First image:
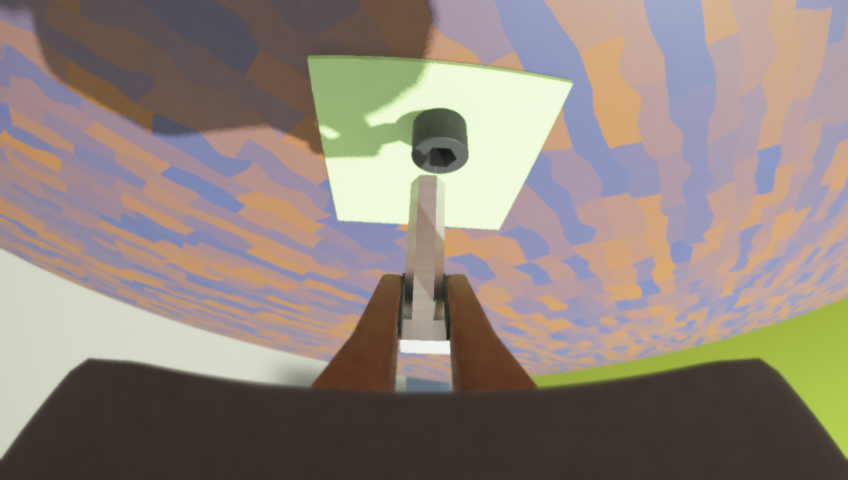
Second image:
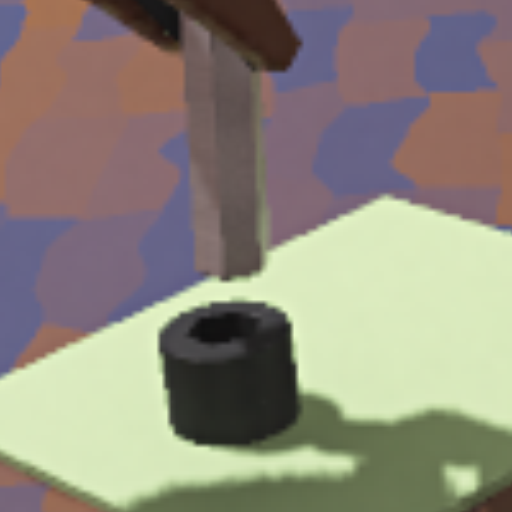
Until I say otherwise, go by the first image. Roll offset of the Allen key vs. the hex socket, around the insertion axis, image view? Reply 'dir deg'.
ccw 5.1
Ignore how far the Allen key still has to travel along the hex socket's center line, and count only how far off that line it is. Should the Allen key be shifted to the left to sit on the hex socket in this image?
No
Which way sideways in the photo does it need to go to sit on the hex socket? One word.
right
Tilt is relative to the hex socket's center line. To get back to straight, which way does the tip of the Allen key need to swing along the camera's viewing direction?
Away from the camera
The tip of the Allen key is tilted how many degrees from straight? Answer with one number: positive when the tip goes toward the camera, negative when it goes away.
+4.7°
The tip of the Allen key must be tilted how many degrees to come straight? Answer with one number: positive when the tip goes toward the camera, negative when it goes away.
-4.7°
